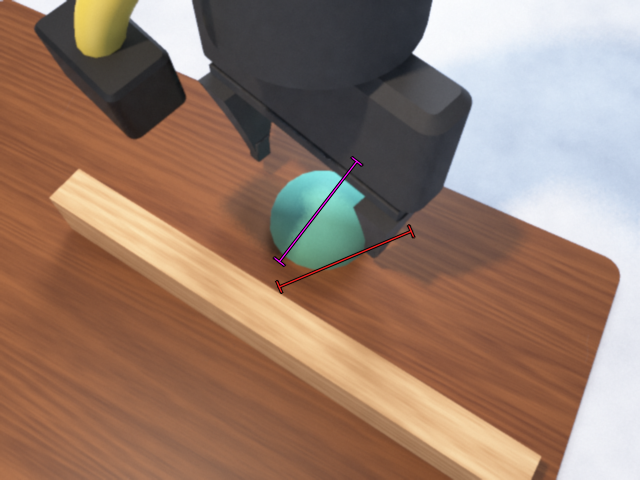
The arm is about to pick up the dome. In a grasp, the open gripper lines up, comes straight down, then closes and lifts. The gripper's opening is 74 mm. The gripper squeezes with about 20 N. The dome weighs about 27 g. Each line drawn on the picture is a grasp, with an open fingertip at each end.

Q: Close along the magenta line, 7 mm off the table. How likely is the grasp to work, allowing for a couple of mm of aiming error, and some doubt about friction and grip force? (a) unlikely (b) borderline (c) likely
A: c
